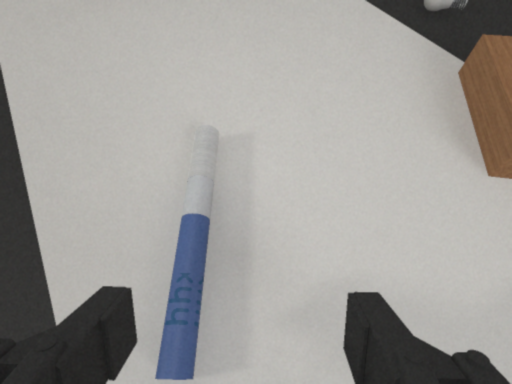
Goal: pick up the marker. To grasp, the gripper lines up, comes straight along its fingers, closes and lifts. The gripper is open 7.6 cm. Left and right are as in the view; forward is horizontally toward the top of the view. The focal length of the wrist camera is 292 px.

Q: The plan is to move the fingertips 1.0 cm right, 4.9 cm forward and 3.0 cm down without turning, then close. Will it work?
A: No.
